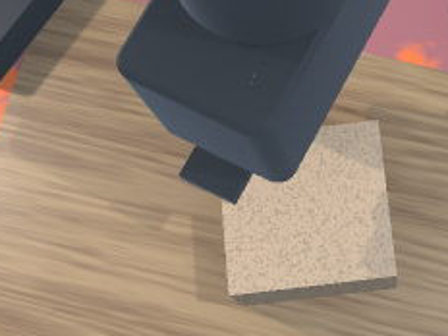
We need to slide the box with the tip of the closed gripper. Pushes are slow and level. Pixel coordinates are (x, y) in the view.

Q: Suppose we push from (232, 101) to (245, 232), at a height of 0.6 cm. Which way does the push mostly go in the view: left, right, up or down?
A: down

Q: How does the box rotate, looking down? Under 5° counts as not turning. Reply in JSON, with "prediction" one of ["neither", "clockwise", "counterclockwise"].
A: {"prediction": "counterclockwise"}
